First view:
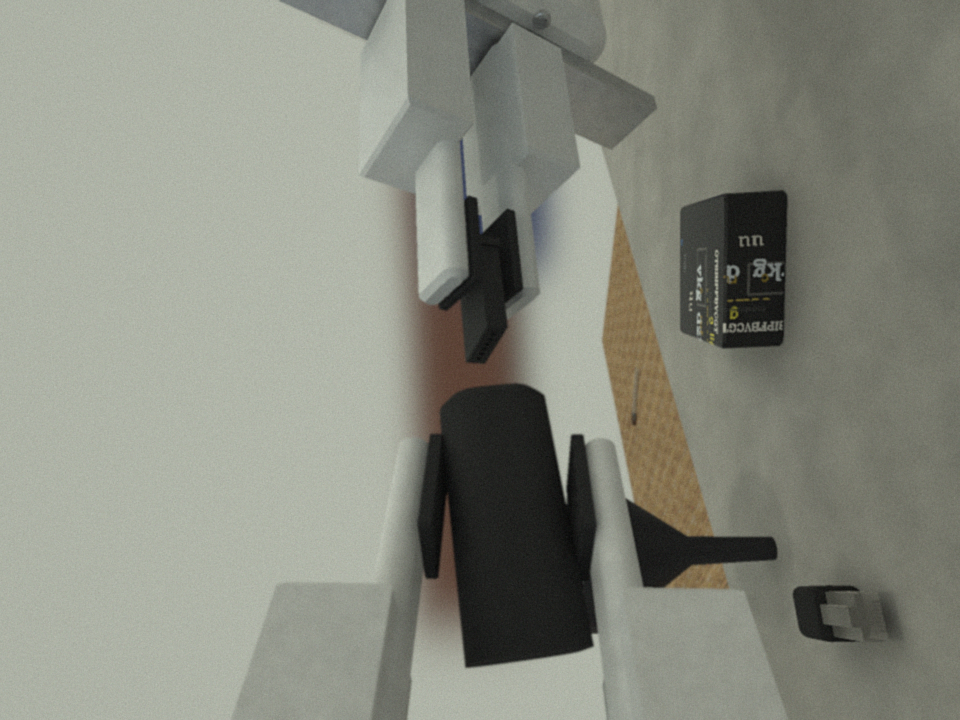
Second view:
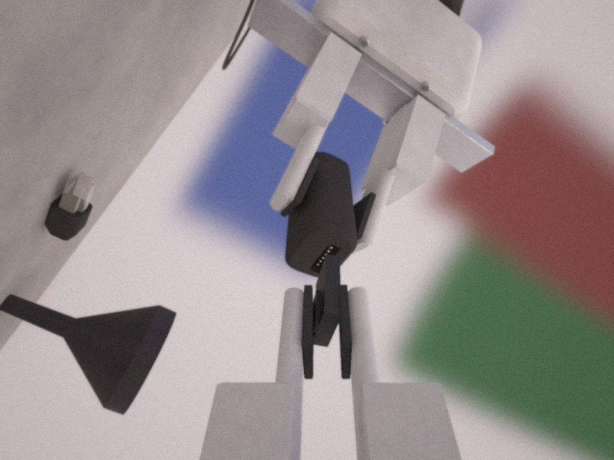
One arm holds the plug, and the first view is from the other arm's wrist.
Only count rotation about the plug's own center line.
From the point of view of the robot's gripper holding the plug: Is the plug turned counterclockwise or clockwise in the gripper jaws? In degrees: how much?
clockwise, 14°
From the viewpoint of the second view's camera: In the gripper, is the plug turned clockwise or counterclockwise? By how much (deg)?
clockwise, 14°
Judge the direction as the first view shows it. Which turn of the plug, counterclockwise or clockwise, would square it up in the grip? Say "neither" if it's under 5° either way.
clockwise
